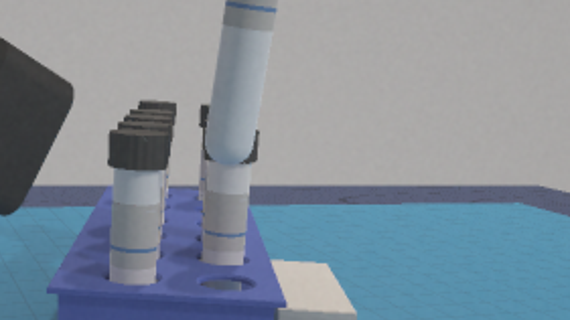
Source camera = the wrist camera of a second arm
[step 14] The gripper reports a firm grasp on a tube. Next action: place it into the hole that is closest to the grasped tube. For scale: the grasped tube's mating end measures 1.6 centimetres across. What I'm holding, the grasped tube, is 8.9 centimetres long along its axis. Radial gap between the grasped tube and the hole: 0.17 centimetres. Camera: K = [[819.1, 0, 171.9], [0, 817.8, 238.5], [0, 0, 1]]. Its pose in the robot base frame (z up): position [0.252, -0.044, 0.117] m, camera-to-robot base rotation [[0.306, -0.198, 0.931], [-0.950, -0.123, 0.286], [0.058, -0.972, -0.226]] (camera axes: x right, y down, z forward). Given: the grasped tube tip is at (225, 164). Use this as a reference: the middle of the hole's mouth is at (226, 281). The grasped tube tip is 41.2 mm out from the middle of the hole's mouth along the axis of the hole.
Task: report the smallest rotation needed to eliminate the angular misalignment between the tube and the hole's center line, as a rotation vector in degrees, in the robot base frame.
[-6, 4, 0]

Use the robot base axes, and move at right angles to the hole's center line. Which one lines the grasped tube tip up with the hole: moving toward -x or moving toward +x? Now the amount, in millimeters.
+x, 4.0 mm

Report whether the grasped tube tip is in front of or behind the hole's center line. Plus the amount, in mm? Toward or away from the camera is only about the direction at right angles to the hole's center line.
Can't tell exactly from this view: probably between 8.0 mm in front and 3.0 mm behind. A closer look or another angle would help.

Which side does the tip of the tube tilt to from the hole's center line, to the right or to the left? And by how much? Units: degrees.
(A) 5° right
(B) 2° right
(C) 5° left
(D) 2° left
C

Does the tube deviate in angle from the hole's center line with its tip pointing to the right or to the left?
left

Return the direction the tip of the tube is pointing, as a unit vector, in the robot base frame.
[0.06, 0.10, -0.99]

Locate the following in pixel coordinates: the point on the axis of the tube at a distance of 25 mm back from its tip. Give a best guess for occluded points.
(237, 88)

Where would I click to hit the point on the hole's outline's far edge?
(226, 274)

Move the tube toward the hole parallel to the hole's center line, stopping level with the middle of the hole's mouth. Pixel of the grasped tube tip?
(216, 283)

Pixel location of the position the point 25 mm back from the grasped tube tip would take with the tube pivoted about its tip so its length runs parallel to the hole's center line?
(231, 87)
